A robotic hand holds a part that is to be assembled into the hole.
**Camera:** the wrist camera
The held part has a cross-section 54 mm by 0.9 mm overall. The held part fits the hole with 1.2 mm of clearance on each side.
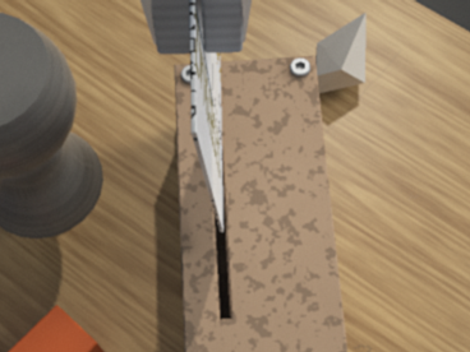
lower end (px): [220, 142]
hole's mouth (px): [220, 229]
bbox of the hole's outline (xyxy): [210, 147, 230, 318]
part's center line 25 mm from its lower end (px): [214, 111]
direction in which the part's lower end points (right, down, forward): [0.08, 0.09, 0.99]
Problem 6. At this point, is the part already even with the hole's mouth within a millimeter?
no
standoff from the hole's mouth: 12.4 mm
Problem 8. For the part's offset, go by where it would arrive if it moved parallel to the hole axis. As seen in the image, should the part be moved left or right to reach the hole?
Left
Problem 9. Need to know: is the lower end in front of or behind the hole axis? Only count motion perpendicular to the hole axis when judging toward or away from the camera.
behind
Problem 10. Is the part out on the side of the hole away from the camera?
Yes
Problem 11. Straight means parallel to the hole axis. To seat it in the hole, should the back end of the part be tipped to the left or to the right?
right
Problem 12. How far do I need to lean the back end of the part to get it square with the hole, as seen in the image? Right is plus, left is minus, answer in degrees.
3°
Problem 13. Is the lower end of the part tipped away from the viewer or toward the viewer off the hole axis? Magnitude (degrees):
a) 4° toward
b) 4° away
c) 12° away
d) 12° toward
c
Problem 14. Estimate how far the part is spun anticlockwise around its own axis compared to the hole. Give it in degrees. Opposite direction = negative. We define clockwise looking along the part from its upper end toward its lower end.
-3
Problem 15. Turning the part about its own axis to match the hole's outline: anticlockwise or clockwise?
anticlockwise
